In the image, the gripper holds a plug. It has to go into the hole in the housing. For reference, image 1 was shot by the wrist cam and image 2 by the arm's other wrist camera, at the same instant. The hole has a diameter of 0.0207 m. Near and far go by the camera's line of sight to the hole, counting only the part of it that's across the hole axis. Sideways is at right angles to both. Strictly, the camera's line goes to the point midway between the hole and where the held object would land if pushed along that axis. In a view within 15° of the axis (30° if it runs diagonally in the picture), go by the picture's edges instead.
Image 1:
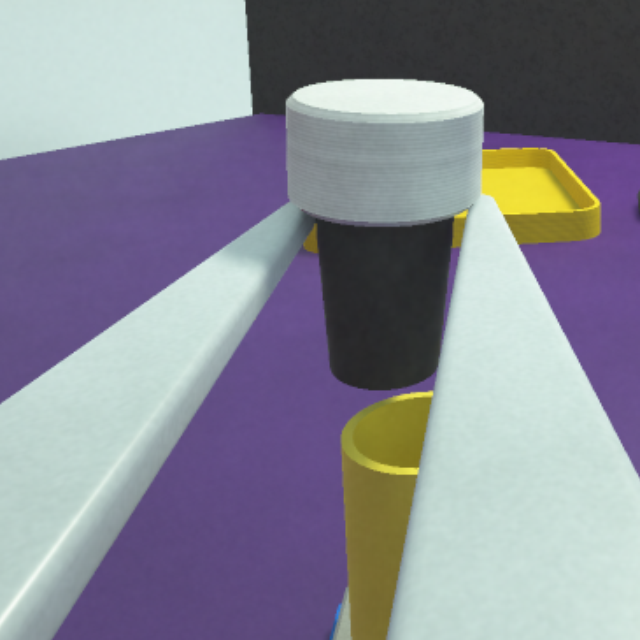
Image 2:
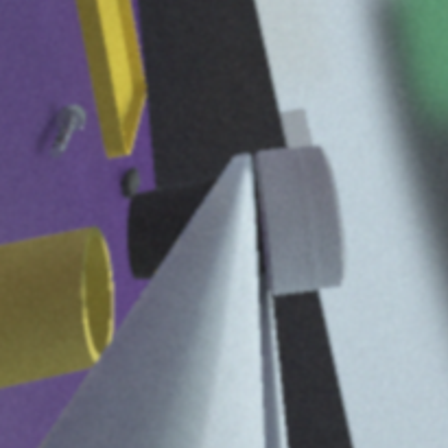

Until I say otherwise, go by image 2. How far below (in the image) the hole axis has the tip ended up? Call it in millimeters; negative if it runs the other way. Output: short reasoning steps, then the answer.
Tip at (135, 234), hole at (99, 292)
Gap along the axis ≈ 7.3 mm
Pushed straight in, it lands at (100, 242)
Its miss has a component of 49.1 px toward the top of the picture
Scale that way ≈ 5.47 px/mm
Offset = 49.1 / 5.47 = 9.0 mm
So: -9.0
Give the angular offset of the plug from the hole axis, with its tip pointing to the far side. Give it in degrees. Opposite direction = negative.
2
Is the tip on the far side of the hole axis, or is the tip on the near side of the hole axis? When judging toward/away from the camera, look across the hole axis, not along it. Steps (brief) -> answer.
Image 2: tip at (135, 234), hole at (99, 292)
Image 1: tip at (384, 362), hole at (423, 429)
Let g be the gap along the axis, d the offset away from image 2's camera, and s the offset downward in image 2
s ≈ -9.0 mm
In image 2 it looks 7.9 mm out along the axis: 0.97 g + 0.23 d + 0.01 s = 7.9
In image 1 it looks -5.6 mm across the axis (right is positive): 0.53 d + 0.85 s = -5.6
Solving: g = 7.3 mm, d = 3.9 mm
So: far side
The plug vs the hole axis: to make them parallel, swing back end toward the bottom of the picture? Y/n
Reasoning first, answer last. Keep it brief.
Tip at (135, 234)
30 mm back along its center line: (276, 218)
If it were straight, that would be at (274, 206)
The difference has a component of 11.8 px toward the bottom of the picture
At about 5.05 px/mm, that's 11.8 / 5.05 = 2.3 mm
Its back end leans asin(2.3 / 30) = 4° that way, so its tip points toward the top of the picture
So: no
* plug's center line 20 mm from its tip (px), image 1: (385, 239)
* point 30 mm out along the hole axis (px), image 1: (416, 232)
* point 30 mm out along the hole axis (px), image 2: (249, 260)
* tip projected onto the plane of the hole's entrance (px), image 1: (386, 406)
